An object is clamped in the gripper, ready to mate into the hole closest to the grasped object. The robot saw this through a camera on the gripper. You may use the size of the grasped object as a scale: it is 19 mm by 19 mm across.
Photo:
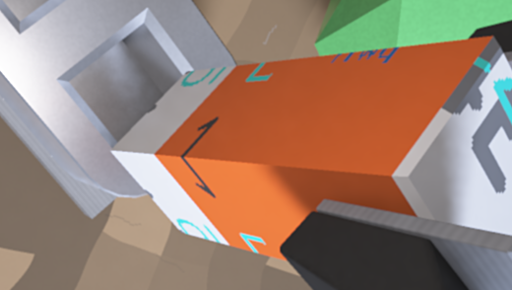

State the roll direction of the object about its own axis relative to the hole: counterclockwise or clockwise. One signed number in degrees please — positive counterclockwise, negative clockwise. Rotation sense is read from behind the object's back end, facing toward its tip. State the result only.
4
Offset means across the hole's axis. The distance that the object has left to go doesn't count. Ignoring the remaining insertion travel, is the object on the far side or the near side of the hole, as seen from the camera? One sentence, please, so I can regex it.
It is on the near side.
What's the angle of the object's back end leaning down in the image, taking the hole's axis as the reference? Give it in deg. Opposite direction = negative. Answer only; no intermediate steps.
1
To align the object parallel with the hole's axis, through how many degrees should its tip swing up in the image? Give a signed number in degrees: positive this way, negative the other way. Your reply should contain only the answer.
-1
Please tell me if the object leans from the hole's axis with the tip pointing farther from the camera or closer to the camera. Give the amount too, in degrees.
closer, 11°
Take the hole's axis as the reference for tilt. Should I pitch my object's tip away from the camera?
Yes.
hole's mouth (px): [139, 90]
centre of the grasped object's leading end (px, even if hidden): [181, 151]
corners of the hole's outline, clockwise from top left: [70, 81], [146, 21], [203, 98], [133, 158]
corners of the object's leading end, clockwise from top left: [184, 78], [241, 153], [179, 224], [114, 150]
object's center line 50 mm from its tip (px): [421, 170]
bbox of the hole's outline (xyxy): [70, 21, 203, 158]
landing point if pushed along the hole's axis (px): [137, 146]
